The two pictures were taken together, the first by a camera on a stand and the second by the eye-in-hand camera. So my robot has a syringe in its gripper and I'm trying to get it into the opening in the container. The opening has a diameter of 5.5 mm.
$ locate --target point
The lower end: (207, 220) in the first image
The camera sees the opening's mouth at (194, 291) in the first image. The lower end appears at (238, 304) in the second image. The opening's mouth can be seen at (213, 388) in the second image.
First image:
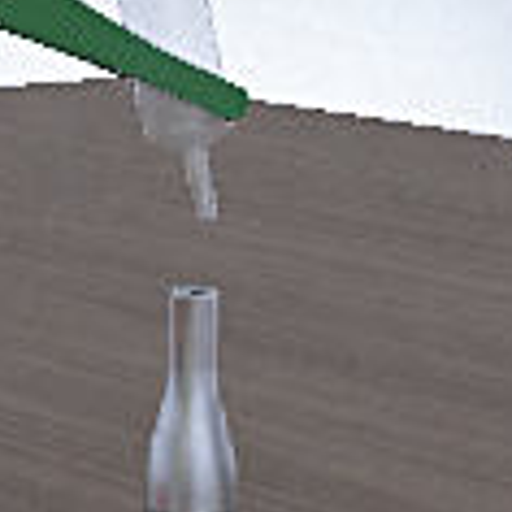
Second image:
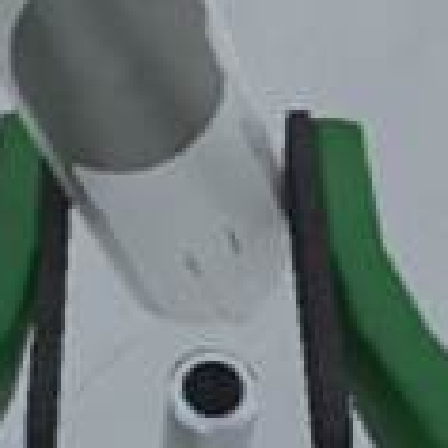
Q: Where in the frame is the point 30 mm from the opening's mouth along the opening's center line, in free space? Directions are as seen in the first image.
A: (198, 108)

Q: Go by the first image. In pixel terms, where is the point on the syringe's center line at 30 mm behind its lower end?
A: (170, 40)

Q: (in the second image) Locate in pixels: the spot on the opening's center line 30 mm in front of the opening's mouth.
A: (236, 199)

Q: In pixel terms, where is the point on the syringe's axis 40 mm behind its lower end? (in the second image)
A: (127, 80)

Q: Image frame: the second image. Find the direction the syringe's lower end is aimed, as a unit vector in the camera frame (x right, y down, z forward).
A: [0.24, 0.53, 0.82]

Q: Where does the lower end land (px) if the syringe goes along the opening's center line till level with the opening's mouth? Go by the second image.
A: (229, 374)

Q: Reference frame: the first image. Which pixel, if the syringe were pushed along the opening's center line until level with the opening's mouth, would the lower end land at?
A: (206, 292)

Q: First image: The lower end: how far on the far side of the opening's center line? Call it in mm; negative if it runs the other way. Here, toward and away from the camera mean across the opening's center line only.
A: -0.8

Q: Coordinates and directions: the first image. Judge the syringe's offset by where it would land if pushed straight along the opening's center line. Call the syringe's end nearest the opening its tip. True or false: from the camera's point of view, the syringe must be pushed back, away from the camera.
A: True

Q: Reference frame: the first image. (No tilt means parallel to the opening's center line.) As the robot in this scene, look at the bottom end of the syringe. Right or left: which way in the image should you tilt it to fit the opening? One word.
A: left

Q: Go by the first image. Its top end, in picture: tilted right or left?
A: left

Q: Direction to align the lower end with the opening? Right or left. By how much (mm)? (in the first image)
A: left, 1.9 mm

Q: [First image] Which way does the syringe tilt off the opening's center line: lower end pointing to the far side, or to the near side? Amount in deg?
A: near side, 10.8°

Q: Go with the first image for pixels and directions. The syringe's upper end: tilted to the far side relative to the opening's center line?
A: yes

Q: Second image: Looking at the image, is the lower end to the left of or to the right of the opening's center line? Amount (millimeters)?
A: right, 1.2 mm

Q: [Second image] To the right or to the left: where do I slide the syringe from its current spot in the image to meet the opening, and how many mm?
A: To the left, 1.2 mm
